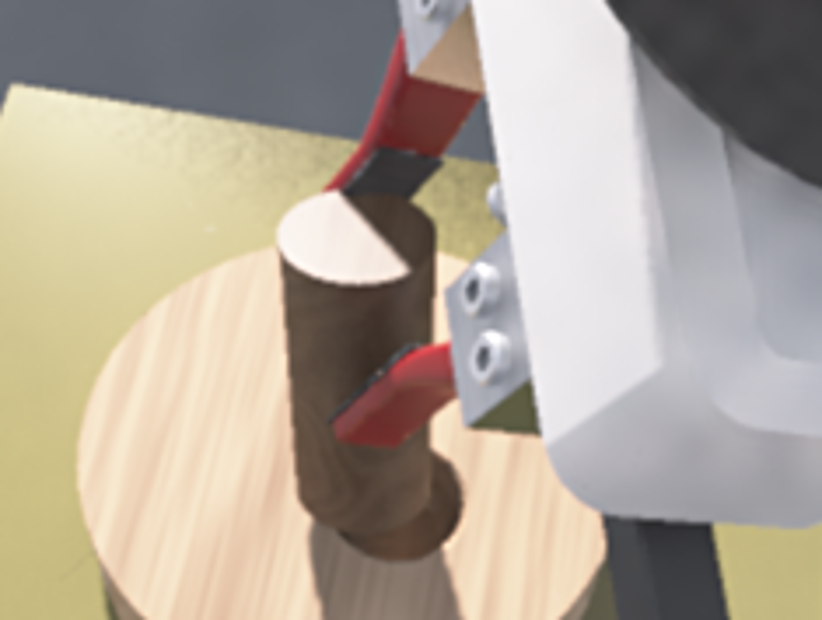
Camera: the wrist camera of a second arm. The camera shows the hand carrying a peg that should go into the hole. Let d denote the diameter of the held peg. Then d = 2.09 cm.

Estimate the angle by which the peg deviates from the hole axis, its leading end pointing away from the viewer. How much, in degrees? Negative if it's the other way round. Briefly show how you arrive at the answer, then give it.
Leading end at (363, 485)
30 mm back along its center line: (359, 324)
If it were straight, that would be at (365, 365)
The difference has a component of 45.5 px away from the viewer
At about 5.98 px/mm, that's 45.5 / 5.98 = 7.6 mm
Its top leans asin(7.6 / 30) = 15° that way, so its leading end points toward the viewer
Final answer: -15

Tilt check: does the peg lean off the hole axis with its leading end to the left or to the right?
right

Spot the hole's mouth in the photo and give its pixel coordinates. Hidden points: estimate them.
(398, 500)

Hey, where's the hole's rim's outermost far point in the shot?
(400, 443)

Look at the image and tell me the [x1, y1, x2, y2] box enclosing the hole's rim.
[331, 444, 464, 558]

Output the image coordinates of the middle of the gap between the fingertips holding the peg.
(345, 333)

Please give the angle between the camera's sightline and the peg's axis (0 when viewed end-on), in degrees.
47°

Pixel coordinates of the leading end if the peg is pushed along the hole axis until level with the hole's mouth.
(362, 501)

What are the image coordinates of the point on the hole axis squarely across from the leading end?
(399, 484)
